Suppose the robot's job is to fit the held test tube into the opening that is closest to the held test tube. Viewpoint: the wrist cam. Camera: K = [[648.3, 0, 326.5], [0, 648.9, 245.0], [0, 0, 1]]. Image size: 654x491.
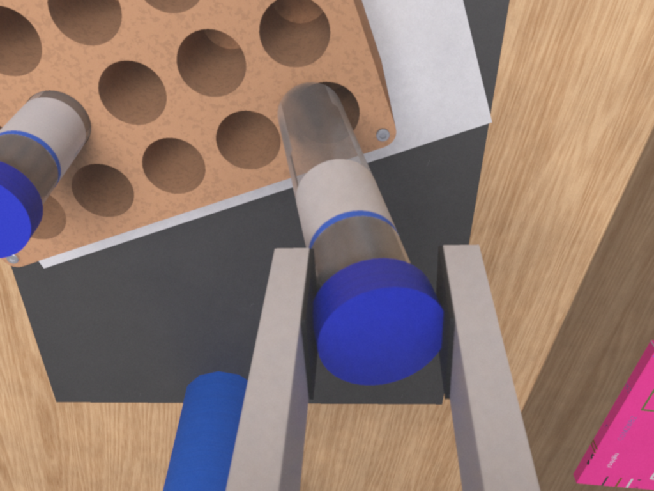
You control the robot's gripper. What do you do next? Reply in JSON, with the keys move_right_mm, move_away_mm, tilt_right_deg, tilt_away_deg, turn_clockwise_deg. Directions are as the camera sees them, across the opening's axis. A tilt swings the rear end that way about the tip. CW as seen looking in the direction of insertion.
{"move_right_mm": 6.4, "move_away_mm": 1.0, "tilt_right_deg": -9, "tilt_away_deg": 0, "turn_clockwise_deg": 0}
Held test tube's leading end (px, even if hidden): [309, 112]
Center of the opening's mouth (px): [326, 113]
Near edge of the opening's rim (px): [327, 81]
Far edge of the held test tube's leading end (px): [309, 139]
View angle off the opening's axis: 23°
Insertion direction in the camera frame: [0.00, -0.57, 0.82]
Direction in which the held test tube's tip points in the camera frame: [-0.15, -0.57, 0.81]
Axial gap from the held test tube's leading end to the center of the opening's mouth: 0.18 cm
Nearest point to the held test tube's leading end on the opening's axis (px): [326, 115]
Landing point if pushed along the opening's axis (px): [309, 110]
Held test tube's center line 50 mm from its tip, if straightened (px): [306, 177]
